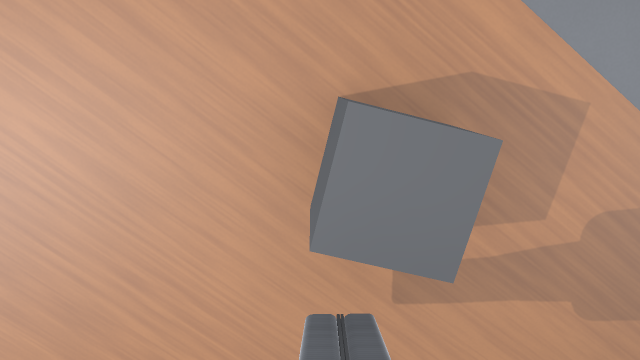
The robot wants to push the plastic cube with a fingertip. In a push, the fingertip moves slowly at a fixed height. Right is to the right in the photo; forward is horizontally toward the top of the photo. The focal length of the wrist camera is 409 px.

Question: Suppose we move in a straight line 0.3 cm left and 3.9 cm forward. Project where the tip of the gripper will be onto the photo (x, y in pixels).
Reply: [328, 195]

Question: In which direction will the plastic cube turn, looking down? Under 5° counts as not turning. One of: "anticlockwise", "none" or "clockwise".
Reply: clockwise
